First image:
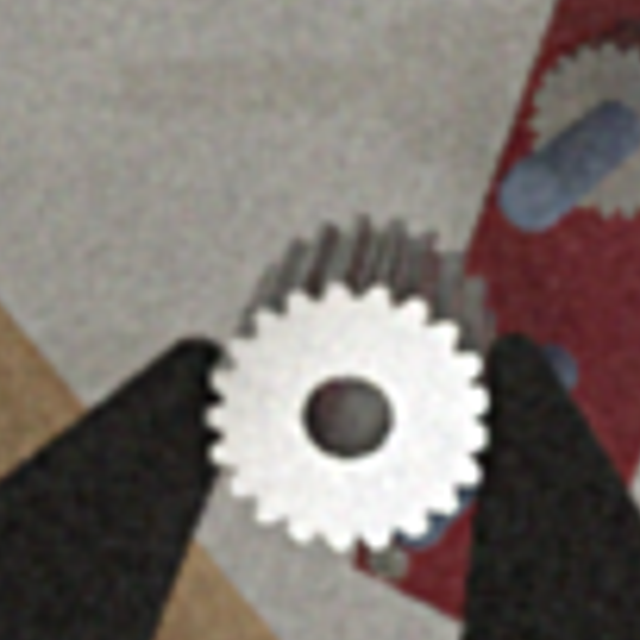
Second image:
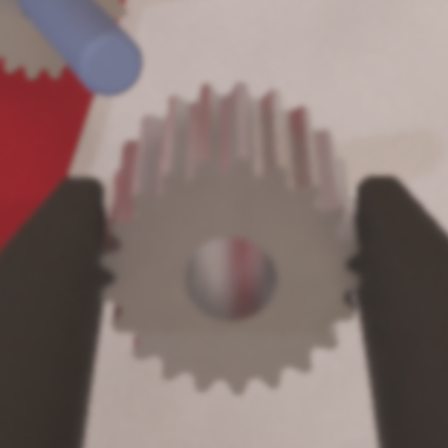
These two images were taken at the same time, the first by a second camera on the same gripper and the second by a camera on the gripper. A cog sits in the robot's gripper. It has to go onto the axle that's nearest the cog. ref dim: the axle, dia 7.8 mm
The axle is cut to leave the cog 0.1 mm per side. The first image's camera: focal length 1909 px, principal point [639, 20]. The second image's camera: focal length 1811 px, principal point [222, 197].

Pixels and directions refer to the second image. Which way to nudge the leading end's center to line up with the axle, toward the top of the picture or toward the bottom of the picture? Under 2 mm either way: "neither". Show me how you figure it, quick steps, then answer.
Leading end at [230, 192], axle at [113, 66]
Gap along the axis ≈ 41.6 mm
Pushed straight on, it lands at [109, 62]
Its miss has a component of 5.1 px toward the top of the picture
Scale that way ≈ 8.19 px/mm
Offset = 5.1 / 8.19 = 0.6 mm
Answer: neither

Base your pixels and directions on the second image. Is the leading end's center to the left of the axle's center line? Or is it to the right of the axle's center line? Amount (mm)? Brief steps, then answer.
Leading end at [230, 192], axle at [113, 66]
Gap along the axis ≈ 41.6 mm
Pushed straight on, it lands at [109, 62]
Its miss has a component of 3.8 px to the left
Scale that way ≈ 8.28 px/mm
Offset = 3.8 / 8.28 = 0.5 mm
Answer: left, 0.5 mm

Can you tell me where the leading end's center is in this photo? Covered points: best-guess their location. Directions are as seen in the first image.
[371, 332]

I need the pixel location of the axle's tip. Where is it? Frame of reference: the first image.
[527, 198]

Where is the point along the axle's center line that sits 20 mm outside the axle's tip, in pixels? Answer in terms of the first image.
[458, 253]

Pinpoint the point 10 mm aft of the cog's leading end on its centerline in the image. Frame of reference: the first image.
[360, 374]

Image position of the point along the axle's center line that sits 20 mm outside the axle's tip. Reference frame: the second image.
[166, 124]

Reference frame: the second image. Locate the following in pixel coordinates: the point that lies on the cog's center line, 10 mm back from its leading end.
[230, 235]

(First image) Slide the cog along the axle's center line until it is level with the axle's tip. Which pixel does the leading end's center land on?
[531, 204]

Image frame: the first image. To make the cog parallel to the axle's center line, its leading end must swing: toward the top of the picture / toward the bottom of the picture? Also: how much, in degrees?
0°

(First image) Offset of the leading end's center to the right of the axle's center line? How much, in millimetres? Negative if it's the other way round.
0.5

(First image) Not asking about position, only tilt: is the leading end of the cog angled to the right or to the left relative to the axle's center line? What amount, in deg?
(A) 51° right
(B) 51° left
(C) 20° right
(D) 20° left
D

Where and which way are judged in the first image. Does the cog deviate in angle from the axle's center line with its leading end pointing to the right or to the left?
left
